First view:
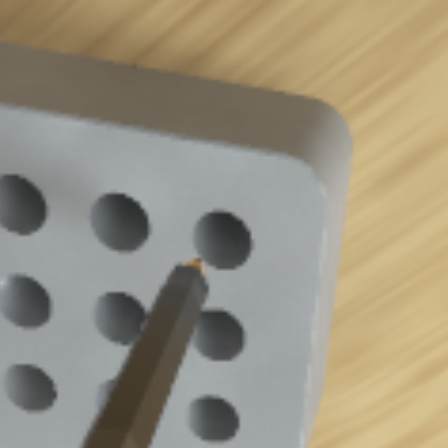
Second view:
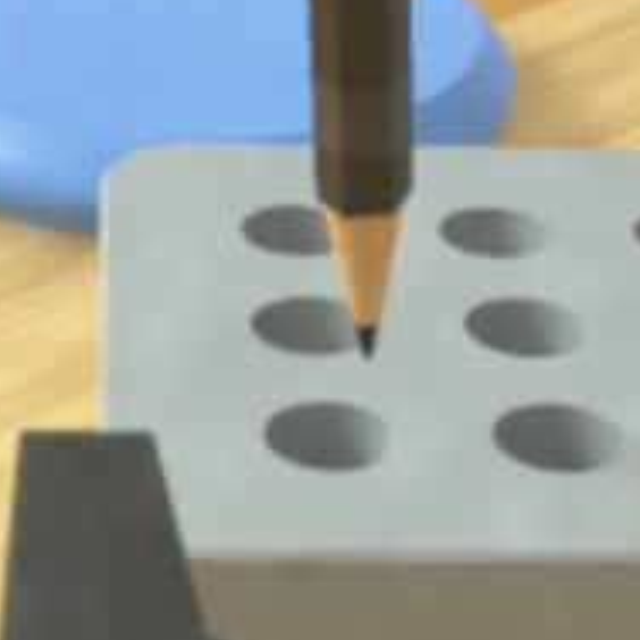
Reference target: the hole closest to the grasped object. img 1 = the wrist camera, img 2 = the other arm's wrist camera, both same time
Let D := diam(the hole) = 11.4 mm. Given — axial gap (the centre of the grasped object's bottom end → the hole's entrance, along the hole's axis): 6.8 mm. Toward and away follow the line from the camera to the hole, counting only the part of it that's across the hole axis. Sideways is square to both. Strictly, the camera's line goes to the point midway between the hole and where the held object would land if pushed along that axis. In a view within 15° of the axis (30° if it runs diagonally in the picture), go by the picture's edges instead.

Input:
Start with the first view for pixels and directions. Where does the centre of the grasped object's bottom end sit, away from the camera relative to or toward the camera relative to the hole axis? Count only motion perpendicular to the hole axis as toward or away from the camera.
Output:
away

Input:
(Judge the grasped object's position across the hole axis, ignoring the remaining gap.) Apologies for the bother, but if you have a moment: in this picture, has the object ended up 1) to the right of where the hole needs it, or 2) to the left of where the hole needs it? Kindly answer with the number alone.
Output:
2

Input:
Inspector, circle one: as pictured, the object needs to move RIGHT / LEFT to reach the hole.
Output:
Right

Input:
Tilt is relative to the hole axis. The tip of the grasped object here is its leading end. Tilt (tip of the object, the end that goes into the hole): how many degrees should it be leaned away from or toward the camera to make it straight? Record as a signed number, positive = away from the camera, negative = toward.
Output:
-8°

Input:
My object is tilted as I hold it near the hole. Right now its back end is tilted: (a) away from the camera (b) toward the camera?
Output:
b

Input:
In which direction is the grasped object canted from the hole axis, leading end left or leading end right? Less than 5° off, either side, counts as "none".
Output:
none

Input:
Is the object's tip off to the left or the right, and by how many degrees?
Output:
The left, 2°
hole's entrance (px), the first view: (222, 241)
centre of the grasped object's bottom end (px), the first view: (198, 259)
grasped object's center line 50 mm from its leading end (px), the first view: (154, 357)
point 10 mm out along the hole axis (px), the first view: (210, 260)
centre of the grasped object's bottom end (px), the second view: (367, 356)
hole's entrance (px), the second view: (329, 435)
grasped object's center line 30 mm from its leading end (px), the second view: (360, 30)
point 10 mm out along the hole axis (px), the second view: (336, 330)
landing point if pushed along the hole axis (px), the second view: (362, 426)
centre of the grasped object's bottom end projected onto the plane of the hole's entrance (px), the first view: (206, 246)

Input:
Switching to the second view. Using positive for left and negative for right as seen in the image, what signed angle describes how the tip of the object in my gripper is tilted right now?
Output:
-5°

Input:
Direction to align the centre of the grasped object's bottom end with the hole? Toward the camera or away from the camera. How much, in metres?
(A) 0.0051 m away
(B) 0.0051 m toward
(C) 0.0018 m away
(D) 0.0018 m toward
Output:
D

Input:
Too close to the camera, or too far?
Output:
Too far.
